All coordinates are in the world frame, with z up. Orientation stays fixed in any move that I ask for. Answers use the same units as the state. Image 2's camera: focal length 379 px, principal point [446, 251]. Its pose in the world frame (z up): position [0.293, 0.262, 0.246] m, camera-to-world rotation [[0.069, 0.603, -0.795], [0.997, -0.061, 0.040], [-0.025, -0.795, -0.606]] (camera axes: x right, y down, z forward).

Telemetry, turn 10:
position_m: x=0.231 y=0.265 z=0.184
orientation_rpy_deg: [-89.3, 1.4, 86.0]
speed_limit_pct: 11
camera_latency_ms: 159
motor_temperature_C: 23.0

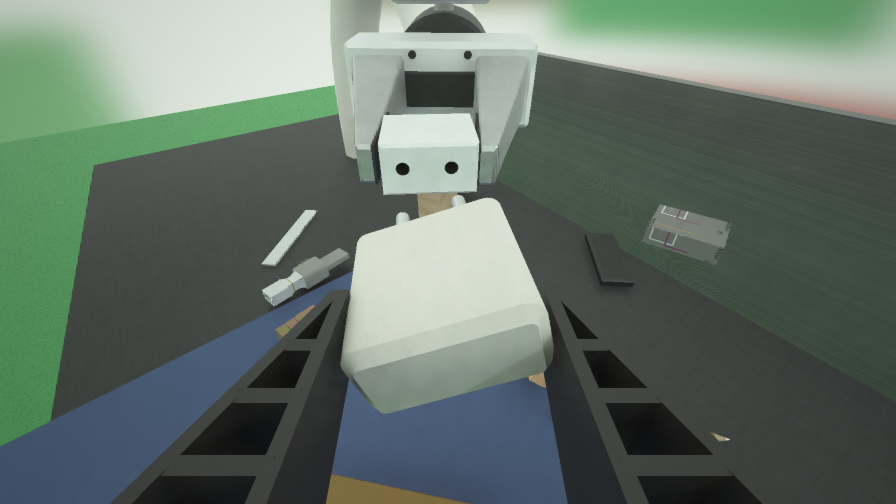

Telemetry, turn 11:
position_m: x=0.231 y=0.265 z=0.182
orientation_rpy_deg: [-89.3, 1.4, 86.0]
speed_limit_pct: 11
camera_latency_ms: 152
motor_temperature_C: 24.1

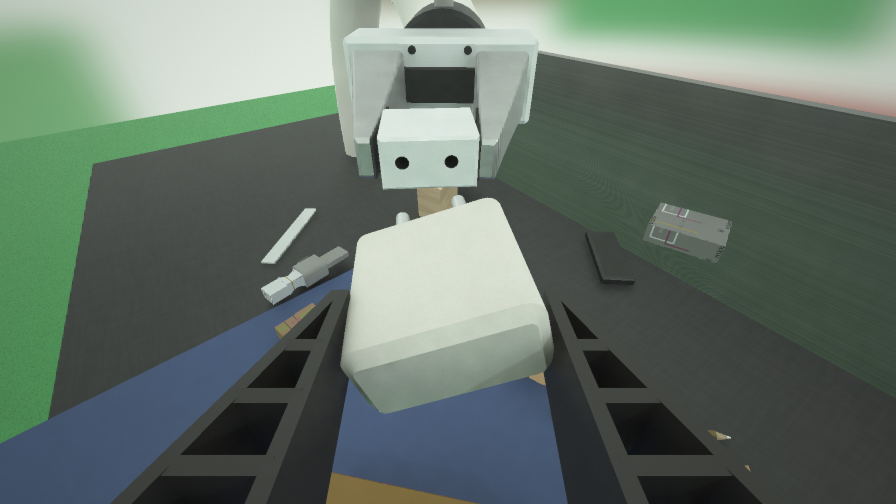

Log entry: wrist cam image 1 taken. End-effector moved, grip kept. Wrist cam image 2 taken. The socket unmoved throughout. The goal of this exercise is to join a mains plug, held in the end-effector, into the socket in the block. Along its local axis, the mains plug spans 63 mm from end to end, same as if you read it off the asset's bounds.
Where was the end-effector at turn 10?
x=0.231 y=0.265 z=0.184

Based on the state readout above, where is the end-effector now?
x=0.231 y=0.265 z=0.182

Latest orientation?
[-89.3, 1.4, 86.0]
